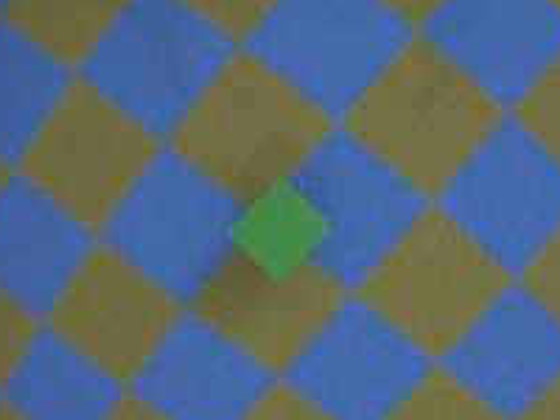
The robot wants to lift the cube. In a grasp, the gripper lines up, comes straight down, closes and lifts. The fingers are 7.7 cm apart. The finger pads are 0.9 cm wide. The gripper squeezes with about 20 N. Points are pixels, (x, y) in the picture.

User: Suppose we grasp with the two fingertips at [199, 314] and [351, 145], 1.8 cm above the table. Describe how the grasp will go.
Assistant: It's held firmly, and lifts cleanly.
